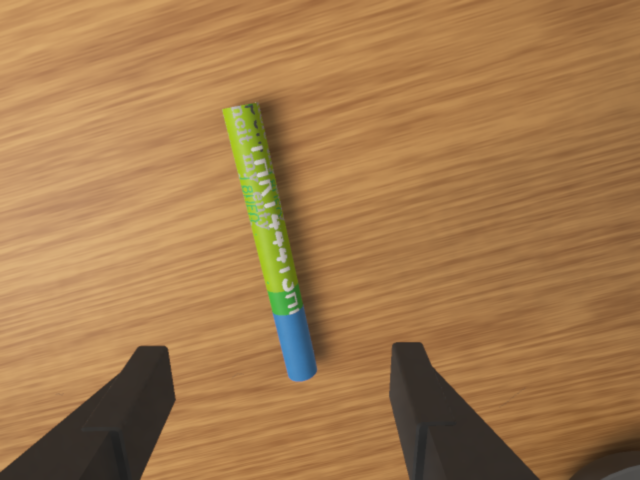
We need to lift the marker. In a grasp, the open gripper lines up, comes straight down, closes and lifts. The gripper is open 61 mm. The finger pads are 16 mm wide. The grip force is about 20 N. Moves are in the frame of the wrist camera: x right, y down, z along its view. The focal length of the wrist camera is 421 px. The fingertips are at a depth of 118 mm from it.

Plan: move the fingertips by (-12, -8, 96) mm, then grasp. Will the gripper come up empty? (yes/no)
no

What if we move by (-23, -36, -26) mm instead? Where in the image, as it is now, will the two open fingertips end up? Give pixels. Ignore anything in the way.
(26, 245) and (306, 242)

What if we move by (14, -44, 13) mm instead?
(231, 220) and (426, 218)

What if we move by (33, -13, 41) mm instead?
(296, 303) and (458, 301)

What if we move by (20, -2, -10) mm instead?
(235, 380) and (473, 376)
